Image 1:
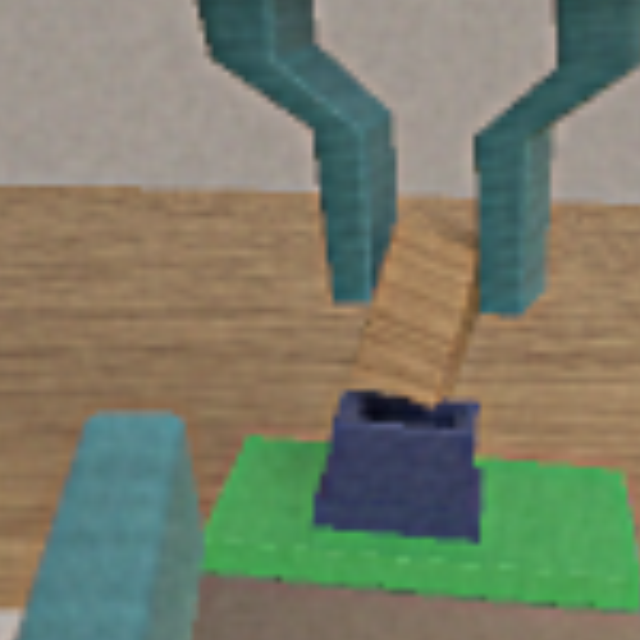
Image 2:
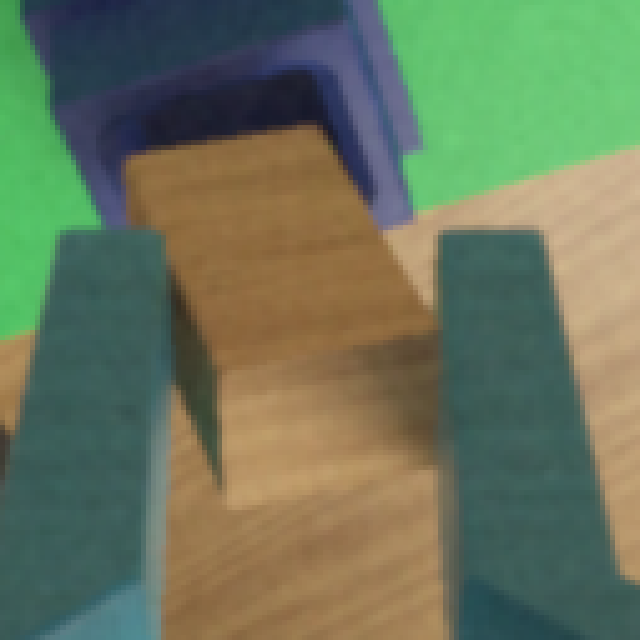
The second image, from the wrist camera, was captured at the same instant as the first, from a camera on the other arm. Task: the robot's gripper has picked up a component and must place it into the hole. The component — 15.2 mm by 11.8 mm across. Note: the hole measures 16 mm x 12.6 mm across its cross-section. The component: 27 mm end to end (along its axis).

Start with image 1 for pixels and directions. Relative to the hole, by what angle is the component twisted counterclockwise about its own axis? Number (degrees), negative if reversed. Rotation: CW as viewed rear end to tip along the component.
-17
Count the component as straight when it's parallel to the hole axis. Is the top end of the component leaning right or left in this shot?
Right.
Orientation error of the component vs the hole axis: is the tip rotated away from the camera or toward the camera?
Away
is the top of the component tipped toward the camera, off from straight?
yes
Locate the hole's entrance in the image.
[407, 410]
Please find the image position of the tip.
[402, 383]
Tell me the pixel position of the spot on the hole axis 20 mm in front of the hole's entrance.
[417, 294]
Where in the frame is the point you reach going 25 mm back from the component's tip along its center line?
[445, 243]
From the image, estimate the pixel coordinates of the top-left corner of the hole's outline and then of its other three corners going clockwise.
[363, 395], [456, 404], [454, 425], [357, 416]
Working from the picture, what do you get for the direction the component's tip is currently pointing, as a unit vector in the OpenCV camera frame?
[-0.31, 0.90, 0.30]
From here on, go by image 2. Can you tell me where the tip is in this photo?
[225, 207]
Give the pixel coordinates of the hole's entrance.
[238, 169]
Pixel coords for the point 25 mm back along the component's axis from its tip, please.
[324, 403]
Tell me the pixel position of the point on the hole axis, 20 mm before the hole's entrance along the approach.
[256, 328]
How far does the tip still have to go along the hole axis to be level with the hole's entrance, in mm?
4.5 mm
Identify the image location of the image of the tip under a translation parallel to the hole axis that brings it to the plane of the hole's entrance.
[221, 174]
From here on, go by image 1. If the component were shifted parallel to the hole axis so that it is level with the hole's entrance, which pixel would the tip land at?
[400, 409]
